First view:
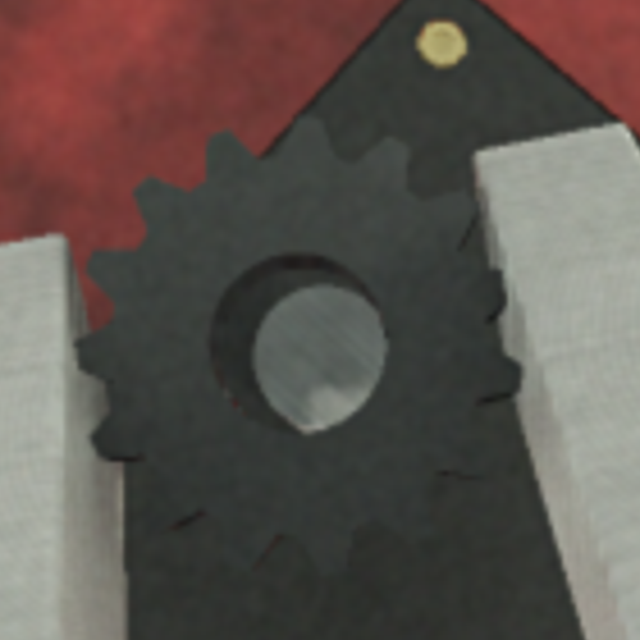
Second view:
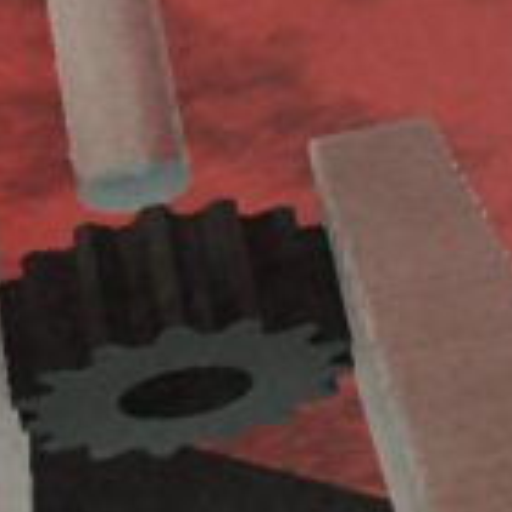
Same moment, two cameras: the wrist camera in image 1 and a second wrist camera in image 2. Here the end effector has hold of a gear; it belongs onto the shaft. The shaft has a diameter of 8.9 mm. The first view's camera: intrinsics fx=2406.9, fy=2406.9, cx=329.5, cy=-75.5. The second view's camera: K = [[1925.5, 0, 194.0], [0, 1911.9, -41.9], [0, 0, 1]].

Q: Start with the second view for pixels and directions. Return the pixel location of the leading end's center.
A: [164, 278]
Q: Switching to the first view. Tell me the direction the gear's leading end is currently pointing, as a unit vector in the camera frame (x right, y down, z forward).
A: [0.02, 0.24, 0.97]
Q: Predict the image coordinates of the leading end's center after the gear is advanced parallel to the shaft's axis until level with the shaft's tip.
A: [307, 360]
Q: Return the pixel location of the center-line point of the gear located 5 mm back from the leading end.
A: [300, 346]
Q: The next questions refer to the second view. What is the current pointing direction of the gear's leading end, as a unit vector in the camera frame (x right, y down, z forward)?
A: [-0.17, -0.82, 0.54]
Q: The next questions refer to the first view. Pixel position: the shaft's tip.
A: [323, 356]
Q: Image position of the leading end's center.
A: [303, 352]
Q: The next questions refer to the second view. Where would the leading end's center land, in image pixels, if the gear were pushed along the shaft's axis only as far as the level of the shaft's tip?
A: [147, 183]
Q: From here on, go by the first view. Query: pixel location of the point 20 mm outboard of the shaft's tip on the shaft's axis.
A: [313, 333]
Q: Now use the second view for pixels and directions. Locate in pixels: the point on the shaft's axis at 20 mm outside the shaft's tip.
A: [178, 433]
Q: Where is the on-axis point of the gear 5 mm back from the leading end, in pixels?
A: [176, 339]
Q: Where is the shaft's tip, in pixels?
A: [134, 186]
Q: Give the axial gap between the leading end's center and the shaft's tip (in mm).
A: 8
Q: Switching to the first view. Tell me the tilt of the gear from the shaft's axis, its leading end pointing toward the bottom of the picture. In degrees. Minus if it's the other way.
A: 0
